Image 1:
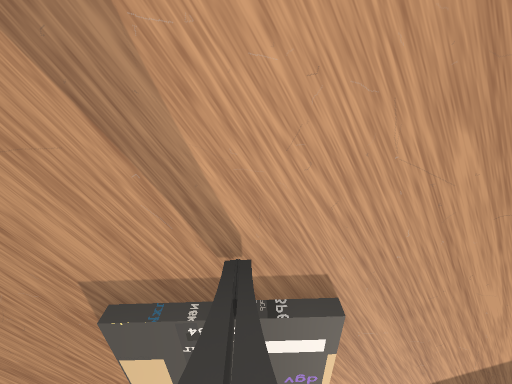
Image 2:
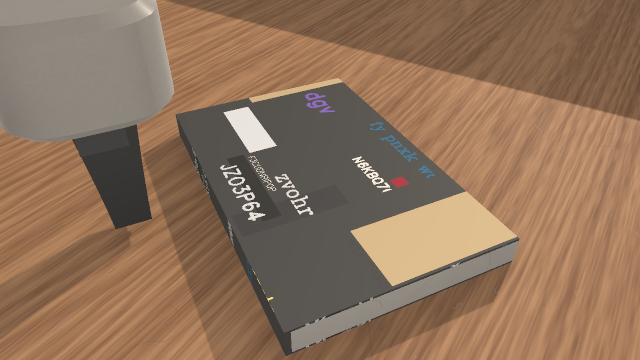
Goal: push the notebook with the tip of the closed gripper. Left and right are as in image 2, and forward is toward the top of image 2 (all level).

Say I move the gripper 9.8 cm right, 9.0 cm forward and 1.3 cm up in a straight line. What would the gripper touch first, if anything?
The notebook
